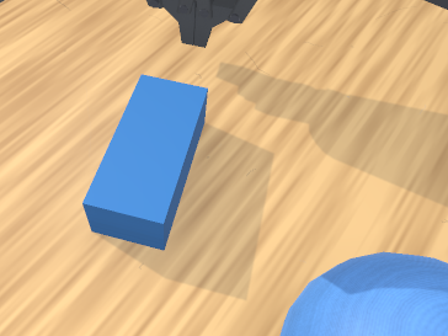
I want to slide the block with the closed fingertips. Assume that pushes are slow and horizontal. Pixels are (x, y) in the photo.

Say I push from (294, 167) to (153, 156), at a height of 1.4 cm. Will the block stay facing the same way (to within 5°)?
Yes.
